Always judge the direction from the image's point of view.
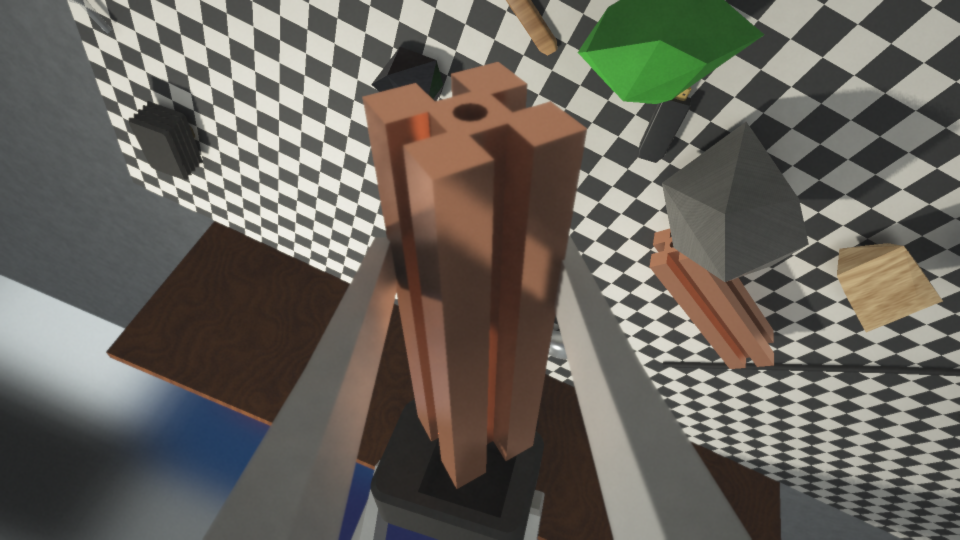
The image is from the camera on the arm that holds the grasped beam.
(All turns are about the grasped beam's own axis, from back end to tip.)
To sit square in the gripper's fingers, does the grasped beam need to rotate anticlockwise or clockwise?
Clockwise
